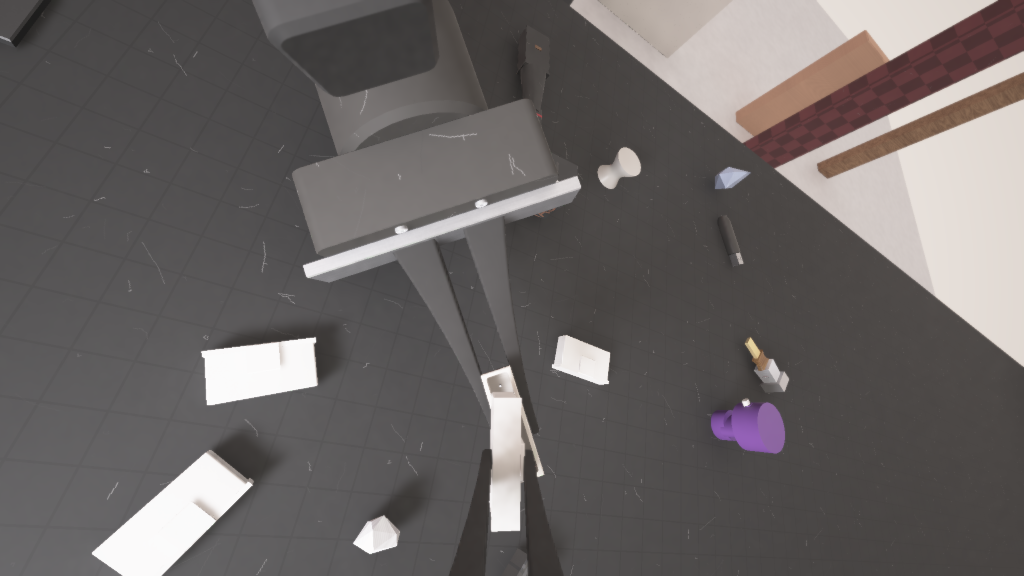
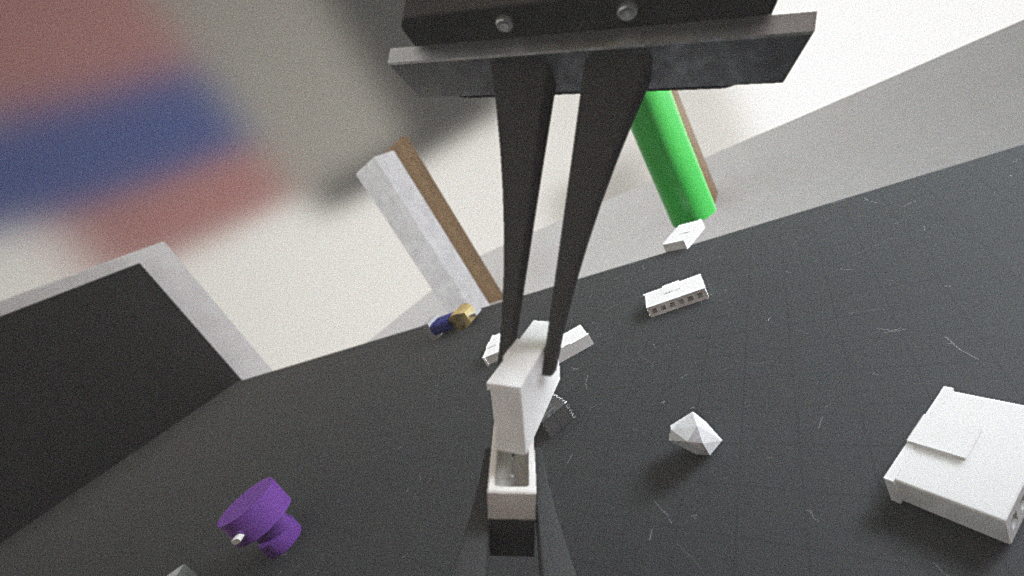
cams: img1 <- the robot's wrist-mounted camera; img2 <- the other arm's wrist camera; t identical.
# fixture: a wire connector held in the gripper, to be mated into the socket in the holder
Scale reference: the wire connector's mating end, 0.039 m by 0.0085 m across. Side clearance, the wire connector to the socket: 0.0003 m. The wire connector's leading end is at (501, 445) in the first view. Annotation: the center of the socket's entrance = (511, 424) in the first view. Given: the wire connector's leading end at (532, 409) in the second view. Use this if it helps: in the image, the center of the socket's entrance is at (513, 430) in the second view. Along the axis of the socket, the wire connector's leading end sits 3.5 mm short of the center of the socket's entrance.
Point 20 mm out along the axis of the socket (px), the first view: (512, 434)
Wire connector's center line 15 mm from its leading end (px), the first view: (505, 457)
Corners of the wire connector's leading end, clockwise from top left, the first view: (491, 391), (513, 391), (512, 500), (489, 500)
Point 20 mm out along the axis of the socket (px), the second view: (513, 374)
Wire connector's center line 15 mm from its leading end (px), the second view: (529, 366)
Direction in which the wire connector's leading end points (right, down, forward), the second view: [0.08, 0.95, 0.30]
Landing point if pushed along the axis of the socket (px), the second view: (532, 418)
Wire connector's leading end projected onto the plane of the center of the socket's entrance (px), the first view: (501, 443)
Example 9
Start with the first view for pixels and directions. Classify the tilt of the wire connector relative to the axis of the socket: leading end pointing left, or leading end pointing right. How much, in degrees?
5° left
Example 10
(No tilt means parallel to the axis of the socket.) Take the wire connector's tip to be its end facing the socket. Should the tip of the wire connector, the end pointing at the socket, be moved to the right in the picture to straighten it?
Yes
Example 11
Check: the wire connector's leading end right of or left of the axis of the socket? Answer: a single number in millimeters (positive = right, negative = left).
-3.9
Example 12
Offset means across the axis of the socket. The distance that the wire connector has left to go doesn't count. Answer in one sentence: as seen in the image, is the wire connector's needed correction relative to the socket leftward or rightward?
Its needed correction is rightward.
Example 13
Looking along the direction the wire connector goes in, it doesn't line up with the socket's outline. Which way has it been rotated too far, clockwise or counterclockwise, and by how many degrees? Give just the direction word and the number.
clockwise 19
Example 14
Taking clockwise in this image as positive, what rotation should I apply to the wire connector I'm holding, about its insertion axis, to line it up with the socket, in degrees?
-19°
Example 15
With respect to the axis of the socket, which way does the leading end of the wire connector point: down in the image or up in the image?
Up
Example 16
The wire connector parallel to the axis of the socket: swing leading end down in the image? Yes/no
Yes
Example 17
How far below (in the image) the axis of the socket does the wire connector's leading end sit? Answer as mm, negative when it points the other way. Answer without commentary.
6.9
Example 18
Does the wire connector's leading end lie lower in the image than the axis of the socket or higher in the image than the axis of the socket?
Lower
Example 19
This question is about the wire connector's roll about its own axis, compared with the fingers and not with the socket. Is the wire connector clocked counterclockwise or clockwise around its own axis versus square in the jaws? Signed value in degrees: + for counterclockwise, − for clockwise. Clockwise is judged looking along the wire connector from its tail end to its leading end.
0
